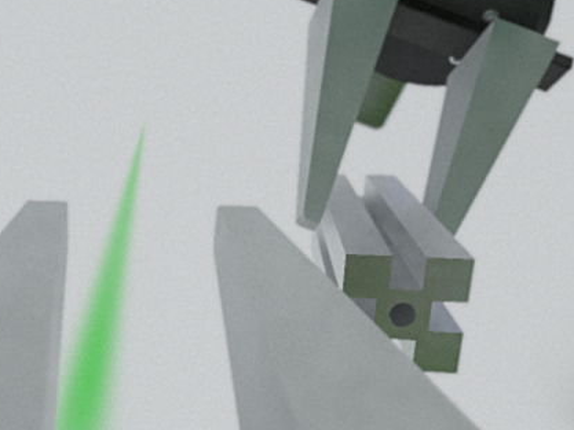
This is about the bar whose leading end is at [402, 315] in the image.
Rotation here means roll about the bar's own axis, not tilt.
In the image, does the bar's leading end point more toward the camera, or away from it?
toward

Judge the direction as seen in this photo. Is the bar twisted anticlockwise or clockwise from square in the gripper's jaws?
anticlockwise
